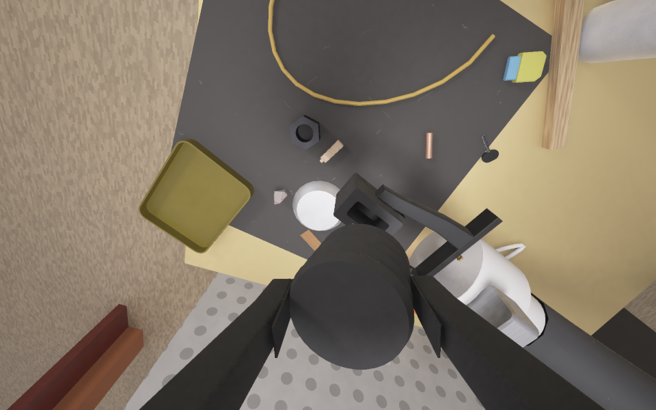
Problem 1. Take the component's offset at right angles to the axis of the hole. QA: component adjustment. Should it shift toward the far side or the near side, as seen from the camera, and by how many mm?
Near side, 5.3 mm
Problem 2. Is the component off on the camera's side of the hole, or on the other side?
the other side
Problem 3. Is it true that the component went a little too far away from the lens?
Yes
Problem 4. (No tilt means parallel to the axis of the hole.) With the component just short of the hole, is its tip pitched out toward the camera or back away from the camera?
Back away from the camera
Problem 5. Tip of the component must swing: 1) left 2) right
1
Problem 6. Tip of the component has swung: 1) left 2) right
2
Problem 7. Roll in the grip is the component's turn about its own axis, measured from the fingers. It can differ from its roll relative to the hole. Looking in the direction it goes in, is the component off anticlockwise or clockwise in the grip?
clockwise
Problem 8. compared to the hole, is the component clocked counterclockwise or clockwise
counterclockwise
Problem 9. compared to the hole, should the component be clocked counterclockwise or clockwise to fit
clockwise
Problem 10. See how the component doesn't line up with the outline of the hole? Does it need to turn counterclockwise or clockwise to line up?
clockwise
